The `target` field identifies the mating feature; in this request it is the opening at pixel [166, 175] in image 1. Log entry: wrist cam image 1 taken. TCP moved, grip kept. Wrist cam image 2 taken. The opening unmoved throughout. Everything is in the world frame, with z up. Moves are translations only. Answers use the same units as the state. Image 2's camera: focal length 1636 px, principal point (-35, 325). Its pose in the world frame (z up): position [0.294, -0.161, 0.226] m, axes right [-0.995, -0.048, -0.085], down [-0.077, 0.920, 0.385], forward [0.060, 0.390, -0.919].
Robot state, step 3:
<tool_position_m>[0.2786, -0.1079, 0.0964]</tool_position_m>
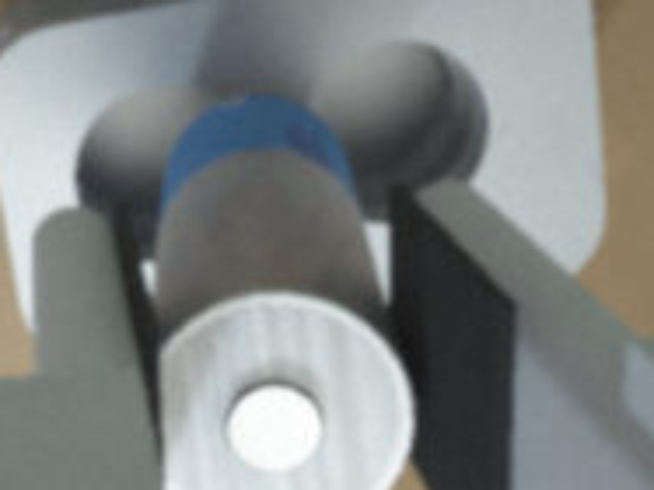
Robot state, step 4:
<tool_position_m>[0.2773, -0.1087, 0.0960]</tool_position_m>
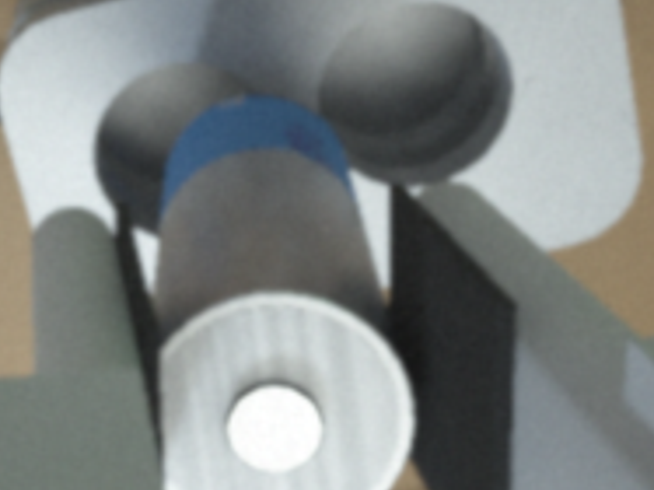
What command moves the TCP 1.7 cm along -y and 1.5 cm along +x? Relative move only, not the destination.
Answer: [0.0150, -0.0170, 0.0000]
